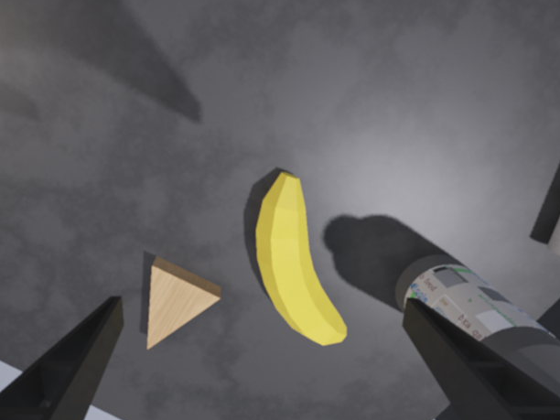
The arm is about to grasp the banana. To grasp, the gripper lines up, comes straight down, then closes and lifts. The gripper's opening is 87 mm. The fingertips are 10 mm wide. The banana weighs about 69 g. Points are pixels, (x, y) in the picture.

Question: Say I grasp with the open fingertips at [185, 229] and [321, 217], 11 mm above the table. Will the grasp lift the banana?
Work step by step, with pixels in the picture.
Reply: Way in: clear.
The fingers overlap it by 17 mm from their tips.
Width at the pads: 30 mm
Once gripped, the pads press on it about 10° from head-on.
Weight: about 69 g
Center of mass: [295, 273], 36 mm horizontally from the middle of where it's gripped
The pads can hold that.
Answer: Yes
